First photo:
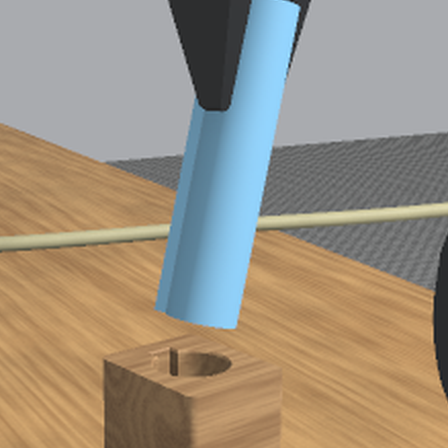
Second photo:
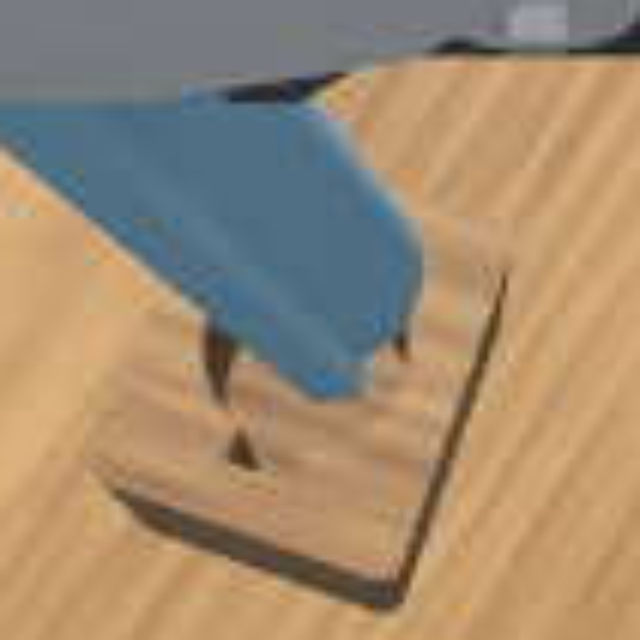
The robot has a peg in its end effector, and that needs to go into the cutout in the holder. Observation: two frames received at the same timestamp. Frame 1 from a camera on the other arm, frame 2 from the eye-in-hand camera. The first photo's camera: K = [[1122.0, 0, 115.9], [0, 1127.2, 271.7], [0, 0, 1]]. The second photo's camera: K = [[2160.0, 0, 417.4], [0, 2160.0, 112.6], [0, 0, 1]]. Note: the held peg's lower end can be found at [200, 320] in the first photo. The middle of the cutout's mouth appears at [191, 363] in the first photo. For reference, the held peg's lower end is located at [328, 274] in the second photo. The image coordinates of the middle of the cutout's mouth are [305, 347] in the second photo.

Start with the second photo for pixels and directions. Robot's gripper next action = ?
Tilt the peg's back end 14 degrees right and 4 degrees down in the image, pivoting on its leading end. Roll it 26 degrees clockwise, as seen from its back end. Move the peg 0.21 cm left and 0.33 cm down in the image. Then push it straight in.
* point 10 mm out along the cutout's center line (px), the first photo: [191, 316]
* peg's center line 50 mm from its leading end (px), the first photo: [249, 71]
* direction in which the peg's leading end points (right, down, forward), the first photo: [-0.18, 0.98, 0.09]
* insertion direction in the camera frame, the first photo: [0.01, 0.96, 0.26]
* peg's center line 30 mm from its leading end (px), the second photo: [188, 130]
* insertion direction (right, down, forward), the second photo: [0.00, 0.30, 0.95]
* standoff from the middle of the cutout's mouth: 1.04 cm
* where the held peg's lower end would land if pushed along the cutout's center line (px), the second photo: [333, 305]
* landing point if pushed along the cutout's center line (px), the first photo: [200, 369]
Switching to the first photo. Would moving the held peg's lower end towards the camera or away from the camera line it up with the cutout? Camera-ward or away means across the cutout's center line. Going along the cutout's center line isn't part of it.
away
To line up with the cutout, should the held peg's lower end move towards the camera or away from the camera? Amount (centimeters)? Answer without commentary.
away, 0.35 cm
